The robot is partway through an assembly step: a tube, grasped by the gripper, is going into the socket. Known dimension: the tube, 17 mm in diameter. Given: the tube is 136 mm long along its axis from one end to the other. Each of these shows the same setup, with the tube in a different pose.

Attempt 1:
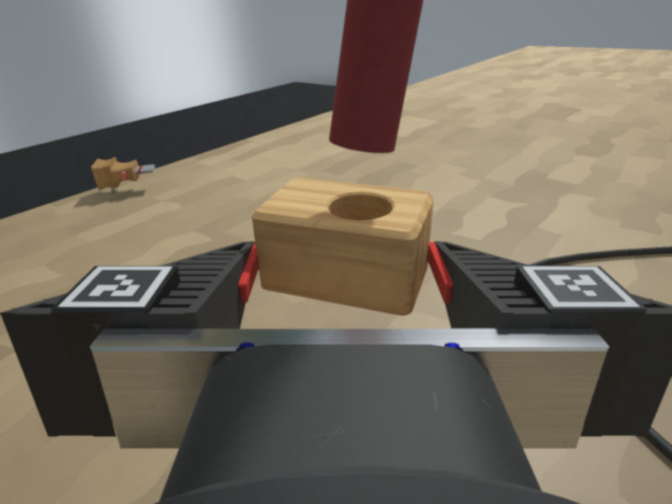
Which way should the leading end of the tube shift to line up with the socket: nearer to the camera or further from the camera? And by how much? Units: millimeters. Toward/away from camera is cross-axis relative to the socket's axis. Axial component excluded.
Nearer, 2 mm
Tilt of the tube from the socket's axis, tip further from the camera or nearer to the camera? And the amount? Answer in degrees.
Nearer, 6°
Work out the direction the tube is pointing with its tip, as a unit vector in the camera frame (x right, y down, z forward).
[-0.14, 0.89, 0.43]

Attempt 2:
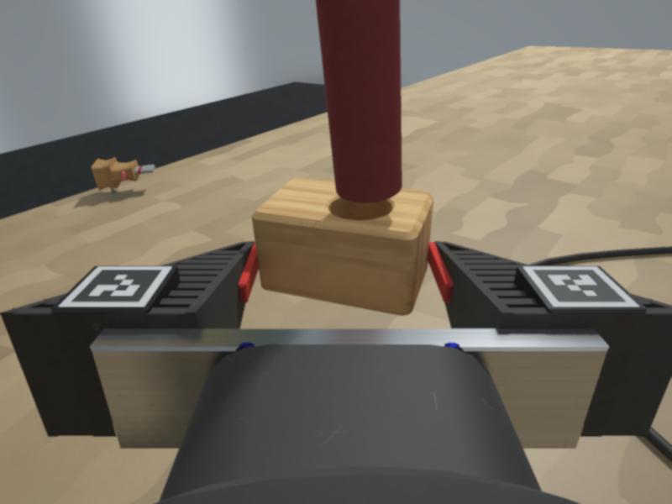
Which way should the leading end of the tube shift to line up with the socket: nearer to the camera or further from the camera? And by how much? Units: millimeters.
Further, 3 mm
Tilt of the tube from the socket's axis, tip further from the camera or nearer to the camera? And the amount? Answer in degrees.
Further, 5°
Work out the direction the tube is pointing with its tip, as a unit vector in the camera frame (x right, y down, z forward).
[0.09, 0.81, 0.58]

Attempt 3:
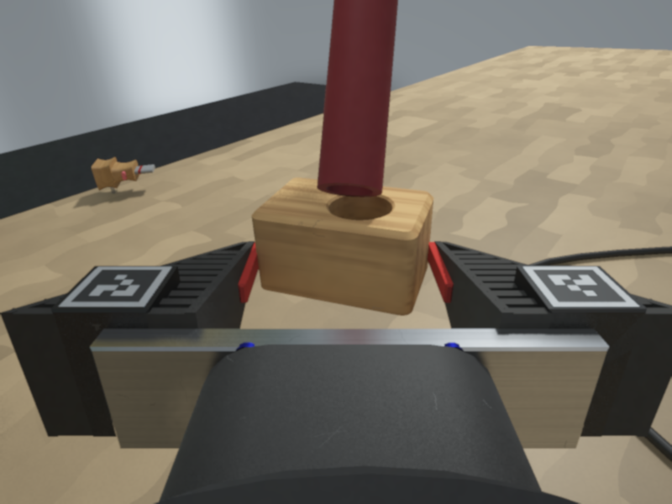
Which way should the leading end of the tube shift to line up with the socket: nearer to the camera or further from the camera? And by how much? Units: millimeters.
Further, 3 mm
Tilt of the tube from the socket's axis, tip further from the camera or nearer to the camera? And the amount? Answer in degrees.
Nearer, 34°
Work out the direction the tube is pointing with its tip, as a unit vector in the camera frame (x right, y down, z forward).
[-0.09, 0.99, -0.06]

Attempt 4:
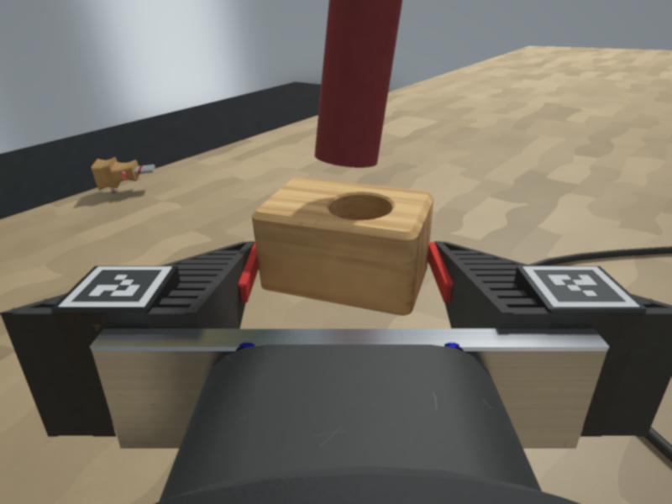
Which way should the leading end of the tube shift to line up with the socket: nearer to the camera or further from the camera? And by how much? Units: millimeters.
Nearer, 6 mm
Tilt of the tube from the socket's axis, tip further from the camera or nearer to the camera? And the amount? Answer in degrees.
Nearer, 6°
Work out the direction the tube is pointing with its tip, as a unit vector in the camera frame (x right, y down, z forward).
[-0.12, 0.90, 0.43]

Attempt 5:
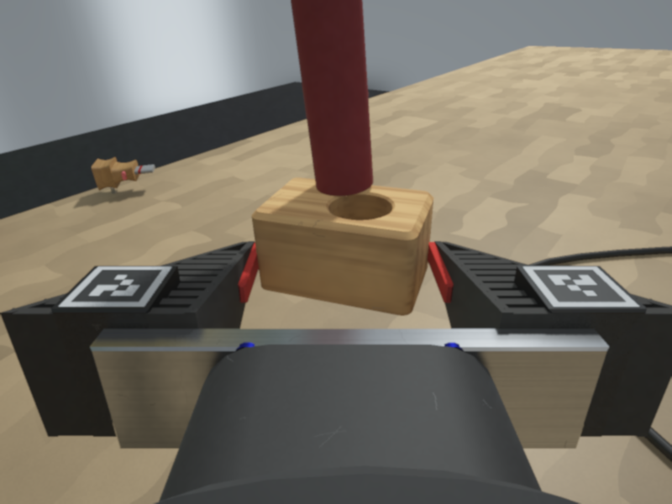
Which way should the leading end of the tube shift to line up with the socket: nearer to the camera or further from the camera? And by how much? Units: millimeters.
Nearer, 14 mm
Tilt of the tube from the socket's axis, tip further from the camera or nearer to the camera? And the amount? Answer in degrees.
Further, 3°
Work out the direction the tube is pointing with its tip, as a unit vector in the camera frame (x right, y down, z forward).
[0.10, 0.83, 0.55]

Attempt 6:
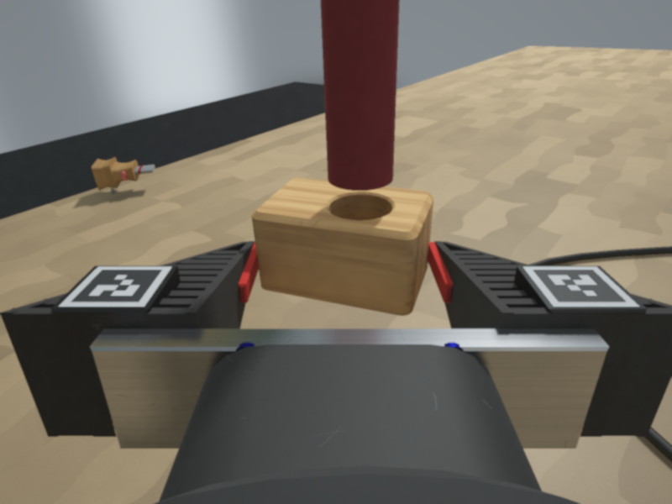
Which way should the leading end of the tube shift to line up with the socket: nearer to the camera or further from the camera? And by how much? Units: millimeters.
0 mm
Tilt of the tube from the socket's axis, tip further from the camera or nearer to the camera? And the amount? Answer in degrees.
0°
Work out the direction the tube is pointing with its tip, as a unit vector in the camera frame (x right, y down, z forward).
[0.03, 0.86, 0.51]
